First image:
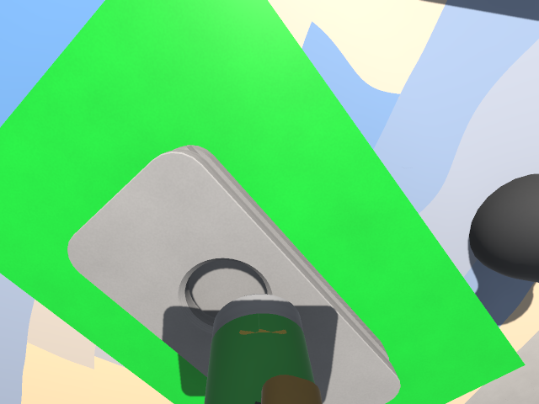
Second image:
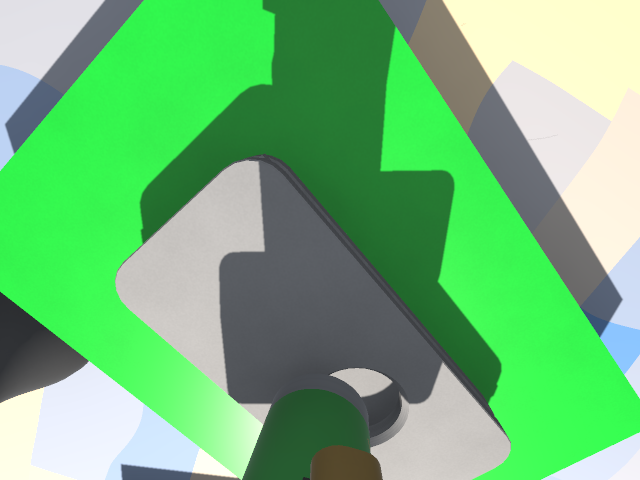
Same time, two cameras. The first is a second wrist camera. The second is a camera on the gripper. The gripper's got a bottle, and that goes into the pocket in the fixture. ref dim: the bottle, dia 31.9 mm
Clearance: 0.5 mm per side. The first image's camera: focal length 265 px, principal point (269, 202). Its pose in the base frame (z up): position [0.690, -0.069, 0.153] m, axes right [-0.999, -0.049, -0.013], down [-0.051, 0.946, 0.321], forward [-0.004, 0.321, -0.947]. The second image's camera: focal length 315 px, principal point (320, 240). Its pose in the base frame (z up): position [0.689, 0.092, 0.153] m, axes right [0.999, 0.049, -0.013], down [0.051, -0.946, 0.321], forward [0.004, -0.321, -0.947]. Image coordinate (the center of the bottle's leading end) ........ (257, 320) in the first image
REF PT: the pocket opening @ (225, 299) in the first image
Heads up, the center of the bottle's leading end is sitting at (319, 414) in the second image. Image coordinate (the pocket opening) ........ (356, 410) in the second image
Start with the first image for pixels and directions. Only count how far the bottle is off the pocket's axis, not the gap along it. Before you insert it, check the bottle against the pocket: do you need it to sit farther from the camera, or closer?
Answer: Closer

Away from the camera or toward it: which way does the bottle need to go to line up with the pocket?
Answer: toward

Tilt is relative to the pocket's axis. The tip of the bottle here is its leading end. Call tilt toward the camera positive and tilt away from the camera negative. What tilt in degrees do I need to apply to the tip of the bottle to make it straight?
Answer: -8.5°

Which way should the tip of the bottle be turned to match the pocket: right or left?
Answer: Right

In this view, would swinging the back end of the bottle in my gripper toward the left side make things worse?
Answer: No

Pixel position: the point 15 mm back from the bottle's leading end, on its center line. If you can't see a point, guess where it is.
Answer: (259, 360)

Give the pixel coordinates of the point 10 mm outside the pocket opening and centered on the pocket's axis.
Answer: (220, 318)

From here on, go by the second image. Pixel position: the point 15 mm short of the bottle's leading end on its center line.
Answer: (313, 451)

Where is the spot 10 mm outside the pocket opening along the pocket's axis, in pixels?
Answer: (359, 436)

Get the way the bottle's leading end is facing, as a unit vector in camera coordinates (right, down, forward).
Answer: [0.11, -0.16, 0.98]

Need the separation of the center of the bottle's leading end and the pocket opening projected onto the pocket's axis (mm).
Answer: 6 mm

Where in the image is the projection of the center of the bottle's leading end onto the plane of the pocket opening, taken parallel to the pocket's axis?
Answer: (319, 400)

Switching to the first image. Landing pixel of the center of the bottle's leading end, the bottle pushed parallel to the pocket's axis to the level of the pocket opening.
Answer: (258, 309)

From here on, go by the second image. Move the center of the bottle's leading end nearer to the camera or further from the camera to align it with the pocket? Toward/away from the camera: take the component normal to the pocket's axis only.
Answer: further

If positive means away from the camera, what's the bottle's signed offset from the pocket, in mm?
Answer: -5 mm
